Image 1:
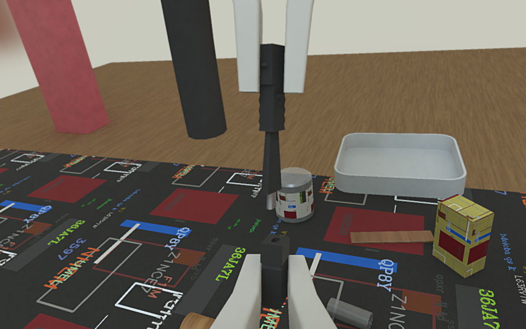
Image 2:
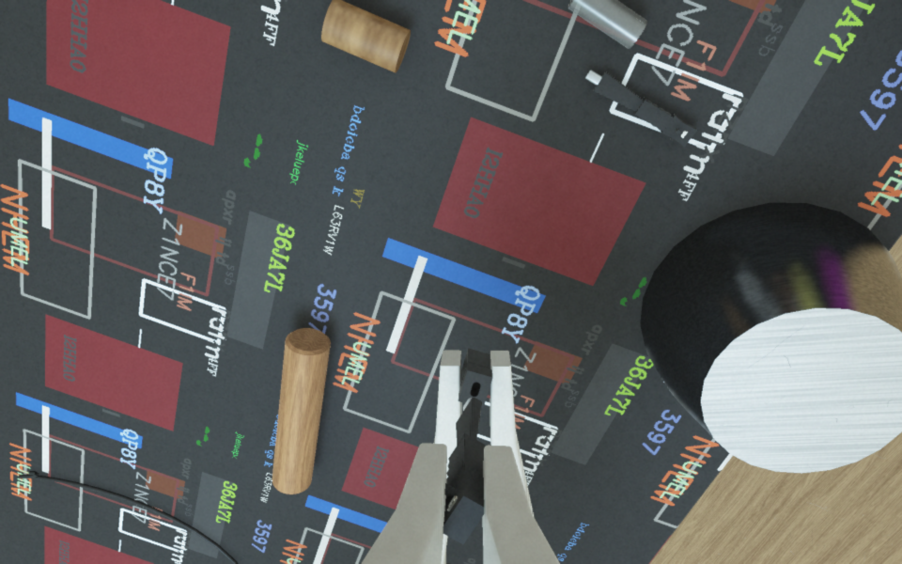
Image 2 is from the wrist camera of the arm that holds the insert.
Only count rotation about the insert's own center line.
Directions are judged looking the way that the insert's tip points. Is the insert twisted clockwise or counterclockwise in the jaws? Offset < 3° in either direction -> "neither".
Clockwise
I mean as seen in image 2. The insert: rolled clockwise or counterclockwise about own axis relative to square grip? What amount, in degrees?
Clockwise, 29°
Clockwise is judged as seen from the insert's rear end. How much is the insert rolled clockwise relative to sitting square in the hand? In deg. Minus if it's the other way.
29
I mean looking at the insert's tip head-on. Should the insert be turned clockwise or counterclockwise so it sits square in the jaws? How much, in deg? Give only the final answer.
Clockwise, 29°
